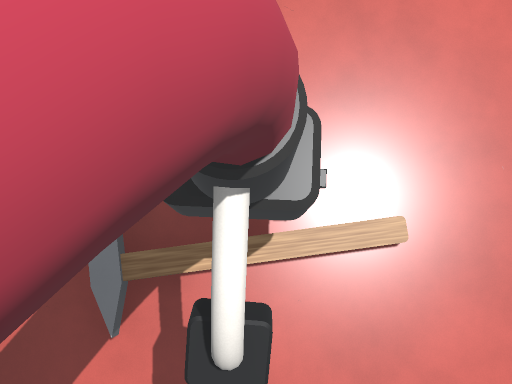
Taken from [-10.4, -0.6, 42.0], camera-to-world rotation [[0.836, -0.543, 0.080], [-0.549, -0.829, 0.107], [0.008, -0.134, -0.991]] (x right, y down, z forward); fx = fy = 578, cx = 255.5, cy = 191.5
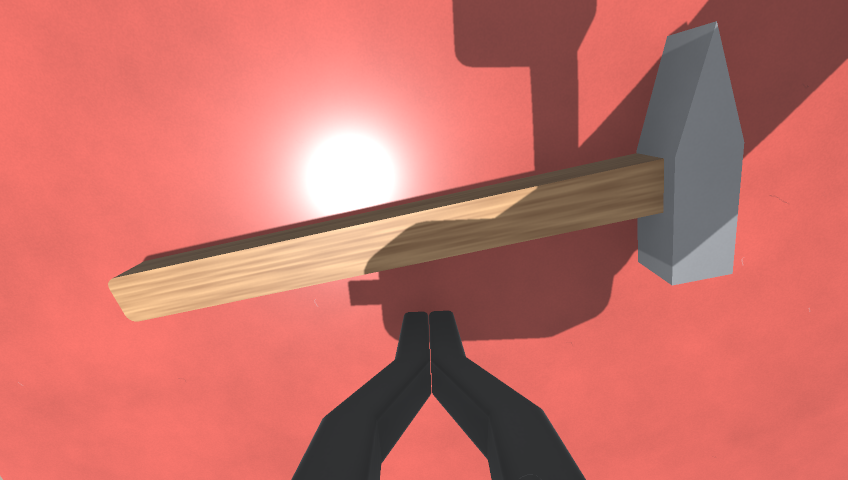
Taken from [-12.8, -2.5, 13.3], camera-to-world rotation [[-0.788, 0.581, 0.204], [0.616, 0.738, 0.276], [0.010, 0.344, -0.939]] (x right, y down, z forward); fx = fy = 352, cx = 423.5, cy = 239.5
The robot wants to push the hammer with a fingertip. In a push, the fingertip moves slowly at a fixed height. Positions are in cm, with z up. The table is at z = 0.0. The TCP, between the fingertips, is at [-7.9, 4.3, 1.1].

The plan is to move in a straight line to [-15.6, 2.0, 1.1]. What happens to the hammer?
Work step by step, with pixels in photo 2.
The push goes from [429, 330] to [564, 167].
In photo 2, it goes mostly up.
The center of mass is at [639, 192].
The push's line passes left of the center of mass.
Pushing up, left of the center of mass, turns it clockwise.
Answer: It slides, and turns clockwise by about 40° (seen from above).
